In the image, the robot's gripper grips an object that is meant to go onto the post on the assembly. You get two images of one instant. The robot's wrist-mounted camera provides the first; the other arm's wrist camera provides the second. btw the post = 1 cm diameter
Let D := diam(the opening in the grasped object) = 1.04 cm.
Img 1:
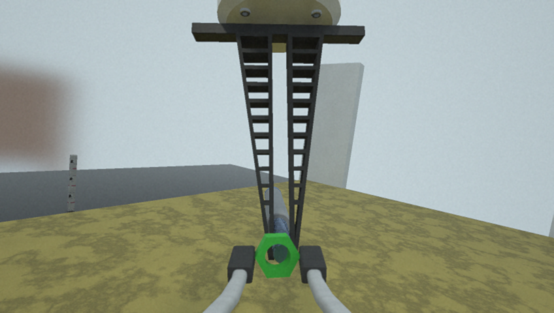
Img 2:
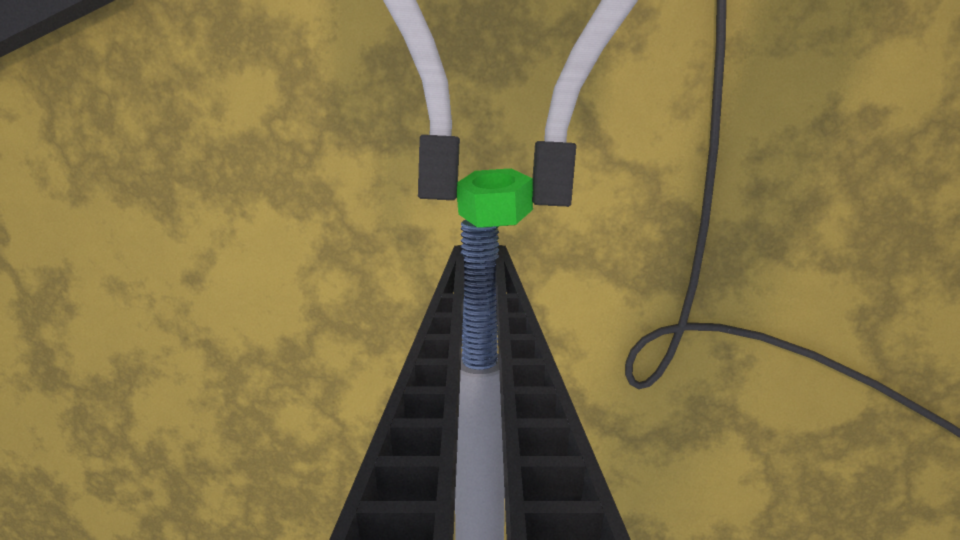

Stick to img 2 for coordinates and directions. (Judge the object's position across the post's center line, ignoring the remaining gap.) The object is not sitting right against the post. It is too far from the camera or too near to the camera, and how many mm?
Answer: Too near to the camera, by 2.3 mm.
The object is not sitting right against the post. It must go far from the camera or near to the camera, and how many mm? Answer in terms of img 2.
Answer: Far from the camera, by 2.3 mm.
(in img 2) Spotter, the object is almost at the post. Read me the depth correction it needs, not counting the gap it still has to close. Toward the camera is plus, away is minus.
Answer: -2.3 mm
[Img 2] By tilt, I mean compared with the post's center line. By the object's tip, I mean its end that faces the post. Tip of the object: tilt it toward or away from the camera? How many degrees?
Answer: Toward, 10°
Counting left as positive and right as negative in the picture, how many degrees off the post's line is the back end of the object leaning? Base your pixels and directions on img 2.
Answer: 4°
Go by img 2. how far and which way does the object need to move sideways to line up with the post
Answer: 4.0 mm left
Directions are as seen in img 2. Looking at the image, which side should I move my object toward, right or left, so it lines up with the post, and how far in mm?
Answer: Left, 4.0 mm
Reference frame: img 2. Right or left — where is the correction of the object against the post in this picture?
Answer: Left
